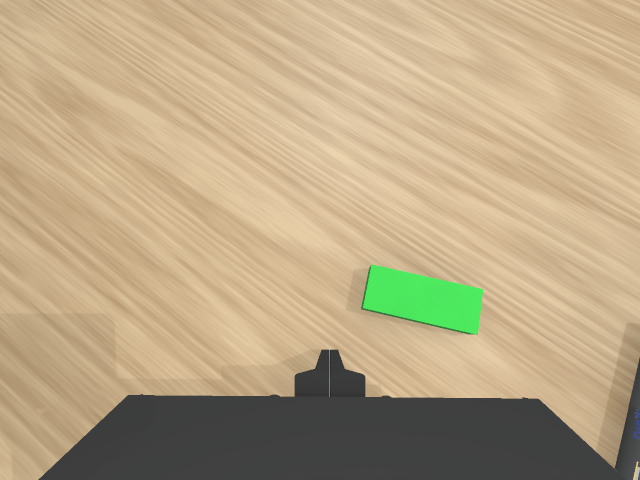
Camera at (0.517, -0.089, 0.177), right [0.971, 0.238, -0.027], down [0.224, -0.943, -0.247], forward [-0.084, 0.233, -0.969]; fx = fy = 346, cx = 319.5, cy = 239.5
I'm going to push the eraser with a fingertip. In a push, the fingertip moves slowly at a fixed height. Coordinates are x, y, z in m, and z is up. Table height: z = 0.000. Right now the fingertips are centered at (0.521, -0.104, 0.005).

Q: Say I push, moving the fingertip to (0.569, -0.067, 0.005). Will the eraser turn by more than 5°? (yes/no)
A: yes

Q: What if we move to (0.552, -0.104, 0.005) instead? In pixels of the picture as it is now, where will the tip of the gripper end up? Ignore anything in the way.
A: (396, 379)
